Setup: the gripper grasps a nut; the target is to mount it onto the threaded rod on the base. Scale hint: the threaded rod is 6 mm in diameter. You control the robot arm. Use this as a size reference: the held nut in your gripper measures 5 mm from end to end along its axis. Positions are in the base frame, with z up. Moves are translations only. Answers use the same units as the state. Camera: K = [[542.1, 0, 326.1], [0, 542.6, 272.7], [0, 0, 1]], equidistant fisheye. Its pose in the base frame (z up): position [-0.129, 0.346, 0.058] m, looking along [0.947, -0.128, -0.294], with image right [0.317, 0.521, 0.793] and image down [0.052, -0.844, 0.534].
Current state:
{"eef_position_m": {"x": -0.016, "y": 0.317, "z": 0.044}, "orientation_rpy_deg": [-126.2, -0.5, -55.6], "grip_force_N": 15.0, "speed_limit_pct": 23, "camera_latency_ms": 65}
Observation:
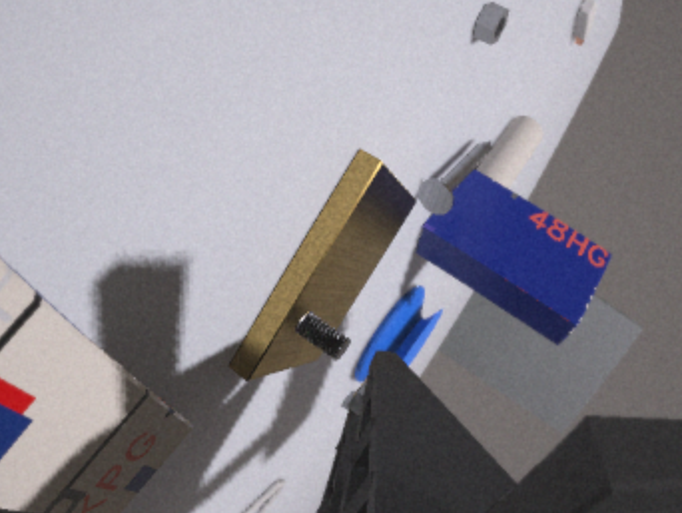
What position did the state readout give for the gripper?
{"x": -0.016, "y": 0.317, "z": 0.044}
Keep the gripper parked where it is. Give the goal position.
{"x": -0.016, "y": 0.317, "z": 0.044}
